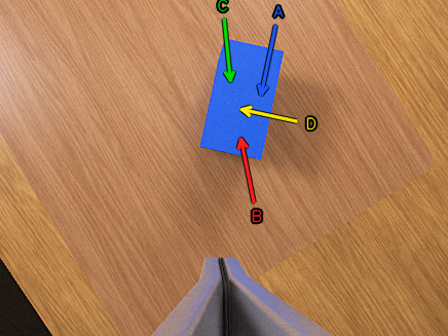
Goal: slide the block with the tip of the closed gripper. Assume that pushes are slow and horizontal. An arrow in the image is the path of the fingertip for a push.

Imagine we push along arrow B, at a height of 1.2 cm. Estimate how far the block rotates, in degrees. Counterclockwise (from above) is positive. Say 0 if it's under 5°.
0
